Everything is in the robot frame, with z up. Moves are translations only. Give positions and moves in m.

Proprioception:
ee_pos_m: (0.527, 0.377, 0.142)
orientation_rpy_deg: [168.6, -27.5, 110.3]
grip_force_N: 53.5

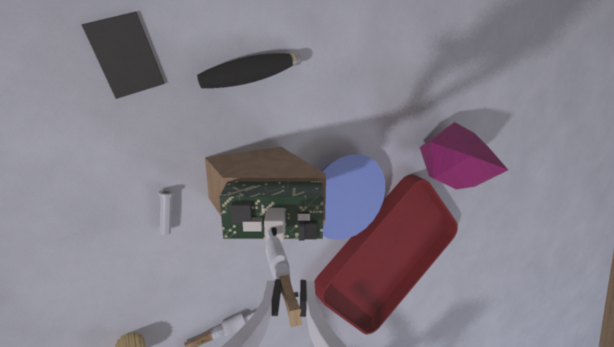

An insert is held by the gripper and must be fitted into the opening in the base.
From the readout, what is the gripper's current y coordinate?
0.377
